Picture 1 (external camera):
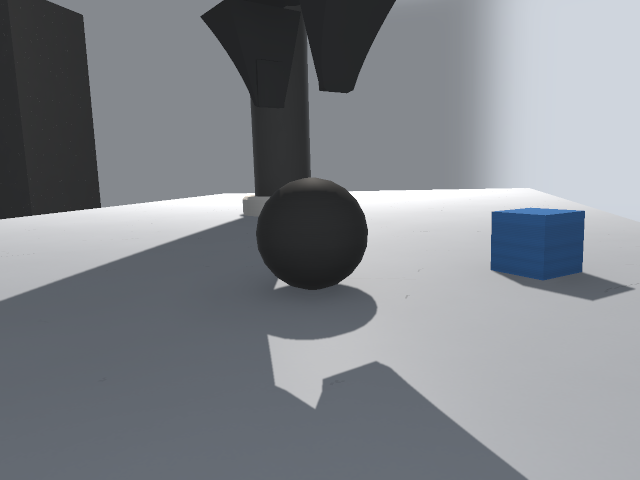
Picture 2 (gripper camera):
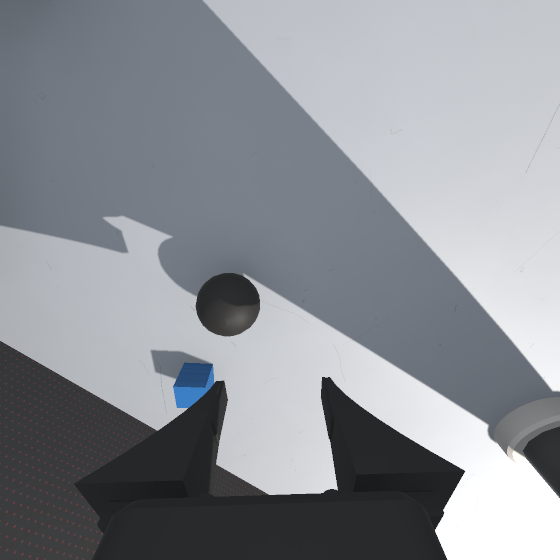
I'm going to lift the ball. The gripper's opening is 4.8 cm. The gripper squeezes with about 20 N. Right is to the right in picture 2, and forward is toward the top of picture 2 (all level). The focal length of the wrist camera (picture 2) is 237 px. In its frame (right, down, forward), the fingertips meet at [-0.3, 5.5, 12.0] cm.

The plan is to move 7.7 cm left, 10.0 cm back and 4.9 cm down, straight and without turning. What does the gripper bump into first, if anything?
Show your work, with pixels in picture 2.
Path of the gripper's tip: [273, 388] to [186, 422]
Height above the table: 7.6 cm to 2.8 cm
Nothing is in the way.
Answer: Nothing
